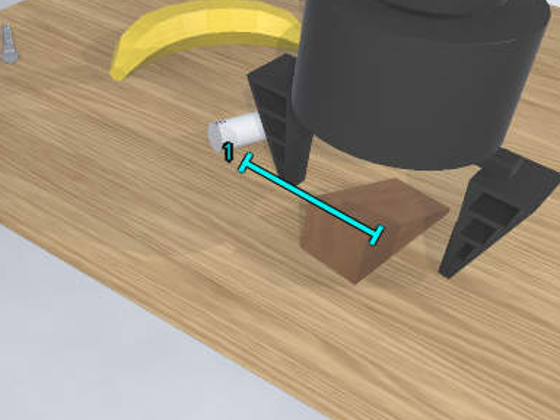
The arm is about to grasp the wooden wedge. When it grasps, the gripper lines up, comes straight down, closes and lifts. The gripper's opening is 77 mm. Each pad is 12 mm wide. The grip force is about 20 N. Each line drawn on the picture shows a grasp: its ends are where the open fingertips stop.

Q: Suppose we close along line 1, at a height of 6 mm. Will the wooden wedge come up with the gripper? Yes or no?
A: No
